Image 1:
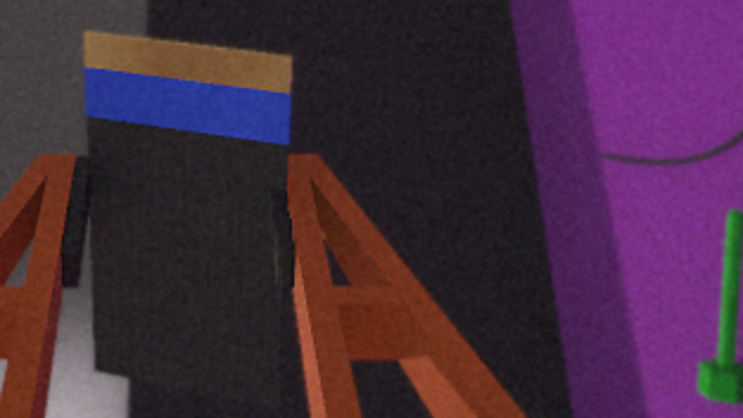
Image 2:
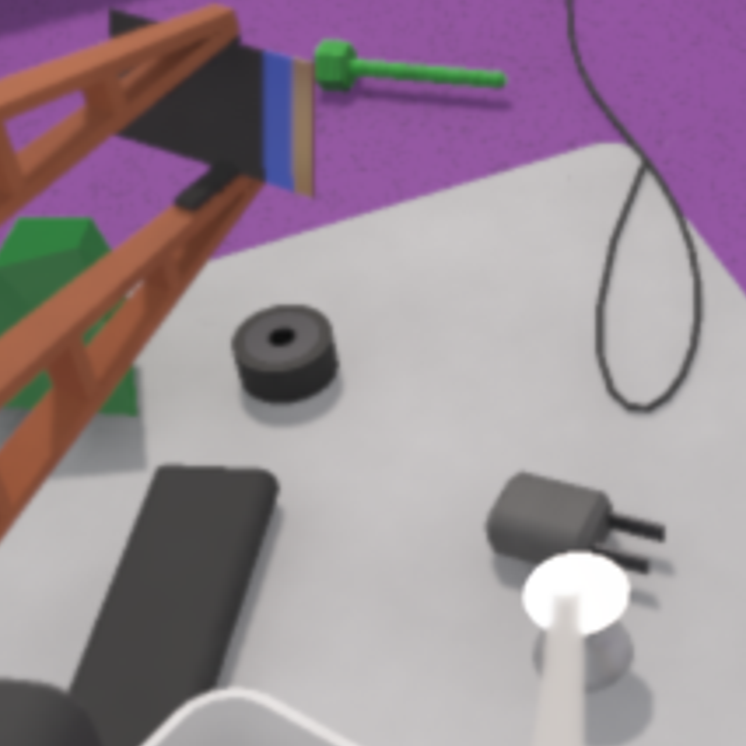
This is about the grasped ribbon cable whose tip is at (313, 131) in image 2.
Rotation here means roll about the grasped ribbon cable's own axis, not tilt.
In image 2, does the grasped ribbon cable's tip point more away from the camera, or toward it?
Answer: Toward
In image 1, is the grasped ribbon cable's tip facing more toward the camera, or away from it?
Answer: Toward
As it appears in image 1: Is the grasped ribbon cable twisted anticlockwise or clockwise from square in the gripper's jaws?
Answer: Clockwise
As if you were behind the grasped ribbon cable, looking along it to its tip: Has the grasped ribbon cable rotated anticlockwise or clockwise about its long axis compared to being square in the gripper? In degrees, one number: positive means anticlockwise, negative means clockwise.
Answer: 17
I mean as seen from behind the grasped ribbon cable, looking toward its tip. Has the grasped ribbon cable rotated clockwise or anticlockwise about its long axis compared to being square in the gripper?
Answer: Anticlockwise
